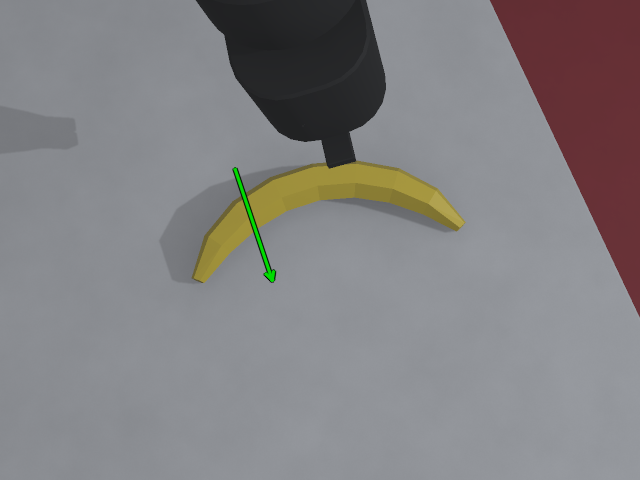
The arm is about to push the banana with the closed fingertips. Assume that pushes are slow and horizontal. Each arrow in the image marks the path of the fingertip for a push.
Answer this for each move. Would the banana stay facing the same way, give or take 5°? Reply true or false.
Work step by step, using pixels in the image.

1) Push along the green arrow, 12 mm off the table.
Center of mass: [319, 198]
Path: [235, 169] to [272, 280]
Looking along the push, its line passes 47 mm right of the center of mass.
Pushing on the right turns it counterclockwise.
Answer: false
